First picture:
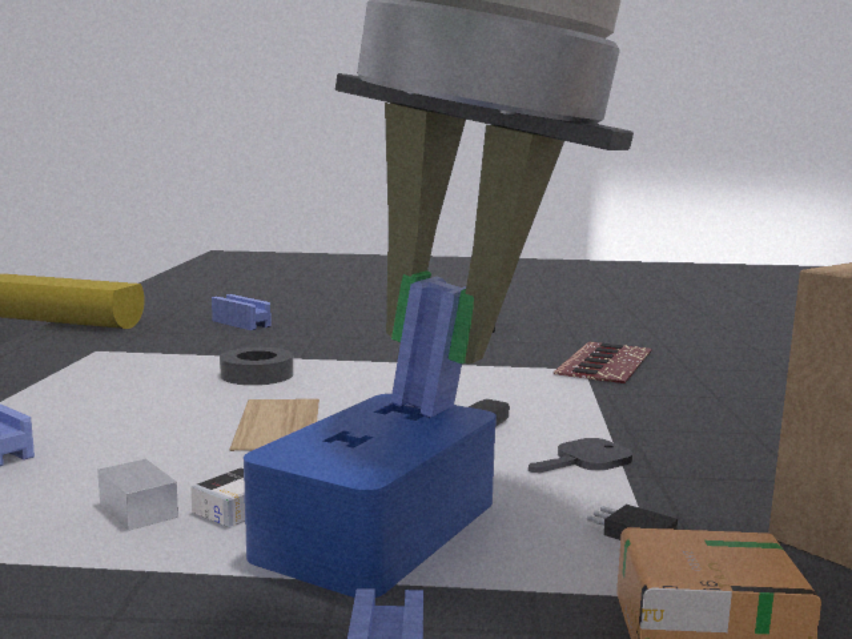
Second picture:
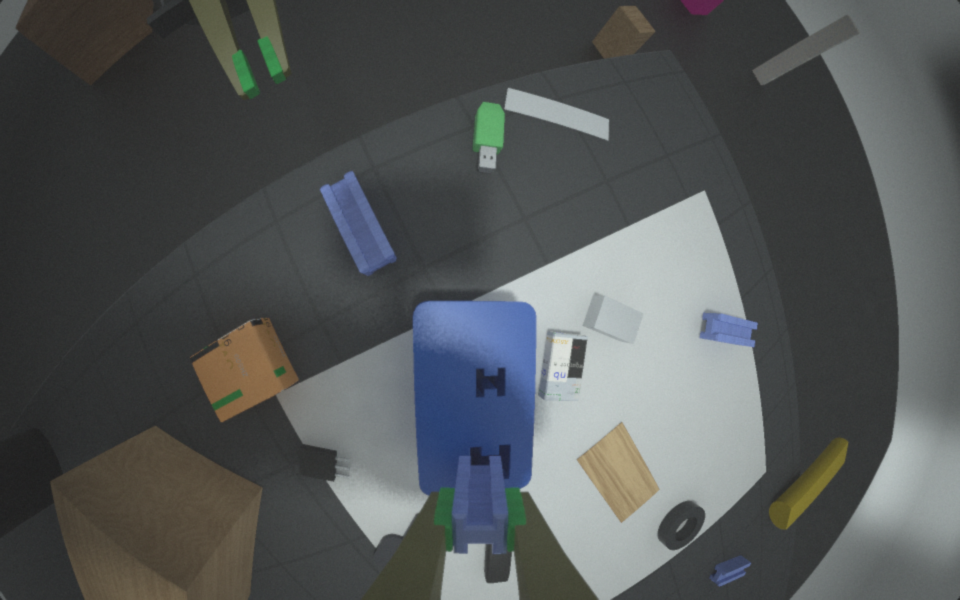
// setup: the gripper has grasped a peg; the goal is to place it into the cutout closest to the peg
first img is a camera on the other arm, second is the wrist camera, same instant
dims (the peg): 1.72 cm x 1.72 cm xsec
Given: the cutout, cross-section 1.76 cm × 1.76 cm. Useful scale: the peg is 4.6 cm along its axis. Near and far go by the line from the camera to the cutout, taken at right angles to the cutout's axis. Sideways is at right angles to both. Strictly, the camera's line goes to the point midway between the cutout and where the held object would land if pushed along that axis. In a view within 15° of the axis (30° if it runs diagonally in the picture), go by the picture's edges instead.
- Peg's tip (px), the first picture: (422, 406)
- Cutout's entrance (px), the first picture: (406, 409)
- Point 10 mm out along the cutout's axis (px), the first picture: (407, 383)
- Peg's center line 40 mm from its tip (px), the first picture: (441, 302)
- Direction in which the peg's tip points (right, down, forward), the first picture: [-0.18, 0.94, 0.31]
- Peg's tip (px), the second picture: (479, 472)
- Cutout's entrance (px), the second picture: (490, 464)
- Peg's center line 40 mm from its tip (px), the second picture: (479, 525)
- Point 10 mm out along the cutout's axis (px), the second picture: (495, 474)
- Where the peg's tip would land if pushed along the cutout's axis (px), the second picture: (479, 470)
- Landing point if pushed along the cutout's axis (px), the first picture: (422, 409)
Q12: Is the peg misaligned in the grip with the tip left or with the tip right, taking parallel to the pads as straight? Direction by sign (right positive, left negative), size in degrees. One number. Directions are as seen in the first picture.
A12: 0
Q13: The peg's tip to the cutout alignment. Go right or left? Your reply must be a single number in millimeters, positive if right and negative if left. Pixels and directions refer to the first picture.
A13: -5.6
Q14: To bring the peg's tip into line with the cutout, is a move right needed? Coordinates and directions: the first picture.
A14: No
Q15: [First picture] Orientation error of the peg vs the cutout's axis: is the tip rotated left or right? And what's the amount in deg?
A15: Left, 9°
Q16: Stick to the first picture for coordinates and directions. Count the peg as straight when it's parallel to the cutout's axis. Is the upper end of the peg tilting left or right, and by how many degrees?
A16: Right, 9 degrees
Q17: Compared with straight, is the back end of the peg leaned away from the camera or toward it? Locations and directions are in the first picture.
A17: Toward the camera
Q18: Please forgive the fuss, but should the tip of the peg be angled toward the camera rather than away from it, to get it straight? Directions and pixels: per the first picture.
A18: Yes
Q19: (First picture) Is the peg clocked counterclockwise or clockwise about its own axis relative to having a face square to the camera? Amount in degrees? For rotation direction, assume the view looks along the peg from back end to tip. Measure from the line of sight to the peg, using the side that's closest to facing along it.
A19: Clockwise, 26°
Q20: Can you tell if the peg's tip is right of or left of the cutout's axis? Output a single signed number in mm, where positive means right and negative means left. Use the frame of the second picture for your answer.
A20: -5.5
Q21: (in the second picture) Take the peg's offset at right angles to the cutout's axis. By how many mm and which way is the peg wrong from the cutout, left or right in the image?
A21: 5.5 mm left
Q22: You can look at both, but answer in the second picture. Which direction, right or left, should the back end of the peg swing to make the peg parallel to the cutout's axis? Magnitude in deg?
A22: Right, 9°
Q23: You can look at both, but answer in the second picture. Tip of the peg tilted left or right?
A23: Right
